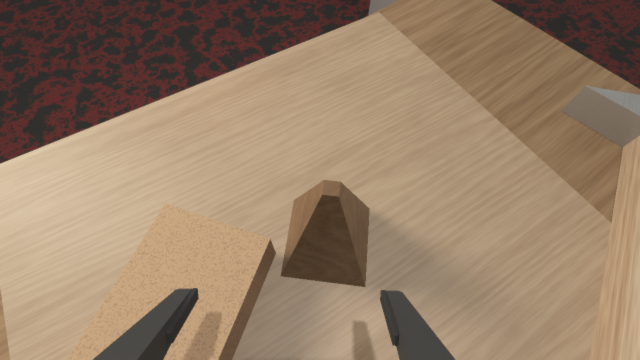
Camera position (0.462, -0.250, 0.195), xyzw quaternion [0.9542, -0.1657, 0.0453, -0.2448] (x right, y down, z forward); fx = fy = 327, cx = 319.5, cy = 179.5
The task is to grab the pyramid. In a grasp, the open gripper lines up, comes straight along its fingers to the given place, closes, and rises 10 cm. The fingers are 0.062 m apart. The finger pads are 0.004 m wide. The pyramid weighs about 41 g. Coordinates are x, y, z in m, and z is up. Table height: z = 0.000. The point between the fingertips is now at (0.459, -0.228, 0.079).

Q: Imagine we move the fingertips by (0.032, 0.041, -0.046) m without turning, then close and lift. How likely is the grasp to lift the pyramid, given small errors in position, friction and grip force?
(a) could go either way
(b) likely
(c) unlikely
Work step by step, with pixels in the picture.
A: Open fingertips: (271, 212) and (386, 213)
Their height above the table: 0.033 m
Way in: clear.
The fingers overlap it by 0.023 m from their tips.
Width at the pads: 0.030 m
Once gripped, the pads press on it about 20° from head-on.
Weight: about 41 g
Center of mass: (328, 229)
The pads can hold that.
Answer: b
